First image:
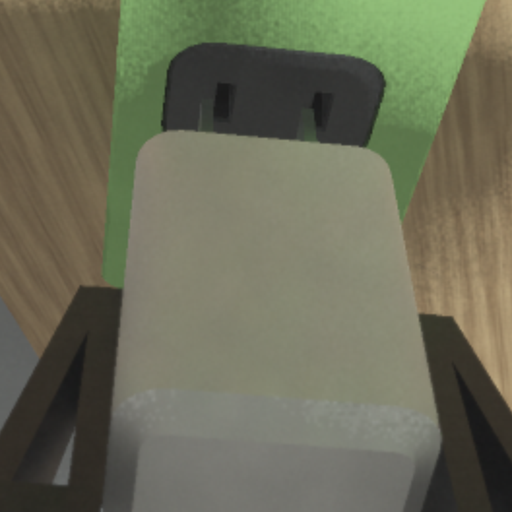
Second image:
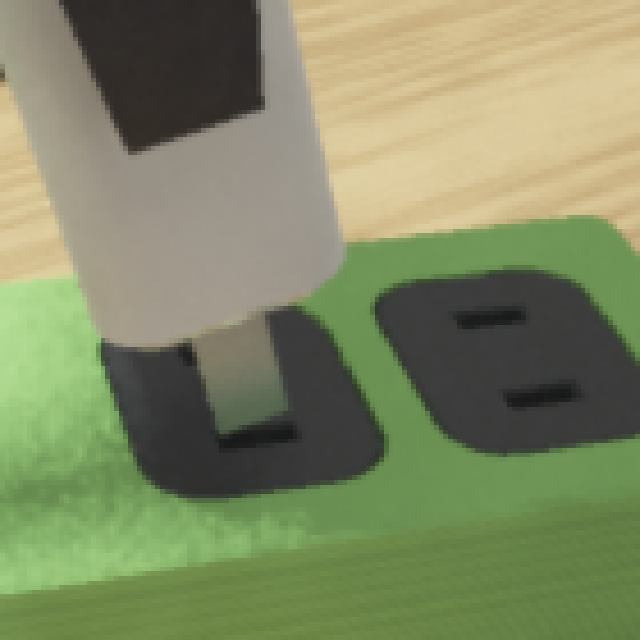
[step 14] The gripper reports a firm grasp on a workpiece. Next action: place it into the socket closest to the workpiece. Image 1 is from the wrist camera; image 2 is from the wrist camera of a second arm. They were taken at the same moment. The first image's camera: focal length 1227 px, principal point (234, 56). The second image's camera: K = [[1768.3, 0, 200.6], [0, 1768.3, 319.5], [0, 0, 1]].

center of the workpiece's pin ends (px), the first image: (254, 122)
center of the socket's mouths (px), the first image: (271, 107)
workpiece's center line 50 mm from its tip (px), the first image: (266, 430)
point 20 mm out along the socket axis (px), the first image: (270, 234)
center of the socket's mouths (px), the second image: (237, 392)
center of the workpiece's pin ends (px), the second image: (234, 376)
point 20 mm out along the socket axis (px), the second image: (246, 206)
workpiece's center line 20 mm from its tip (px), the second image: (182, 197)
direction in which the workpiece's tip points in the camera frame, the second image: [0.22, 0.76, 0.61]
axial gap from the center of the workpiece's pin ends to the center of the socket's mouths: 3.7 mm
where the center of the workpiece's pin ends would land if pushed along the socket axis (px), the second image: (232, 409)
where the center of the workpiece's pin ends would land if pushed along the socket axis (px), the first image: (254, 100)

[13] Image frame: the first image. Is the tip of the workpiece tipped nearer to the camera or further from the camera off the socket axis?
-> further

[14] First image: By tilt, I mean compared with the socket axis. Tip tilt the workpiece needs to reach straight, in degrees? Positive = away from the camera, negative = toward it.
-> -15°

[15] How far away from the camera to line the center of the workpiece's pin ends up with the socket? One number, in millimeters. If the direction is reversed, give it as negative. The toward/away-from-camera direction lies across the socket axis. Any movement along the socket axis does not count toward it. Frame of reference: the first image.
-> +1.4

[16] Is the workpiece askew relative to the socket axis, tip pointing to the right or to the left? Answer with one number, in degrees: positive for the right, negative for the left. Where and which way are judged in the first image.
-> -2
